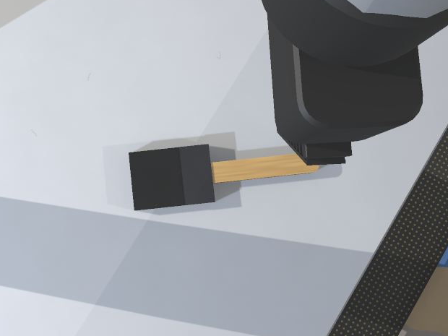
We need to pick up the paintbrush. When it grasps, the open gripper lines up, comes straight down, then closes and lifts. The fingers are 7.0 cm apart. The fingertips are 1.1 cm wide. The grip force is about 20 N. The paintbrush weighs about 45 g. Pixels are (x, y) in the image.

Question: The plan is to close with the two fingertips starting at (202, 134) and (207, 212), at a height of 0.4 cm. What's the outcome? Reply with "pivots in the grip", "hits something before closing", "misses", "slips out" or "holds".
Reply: holds
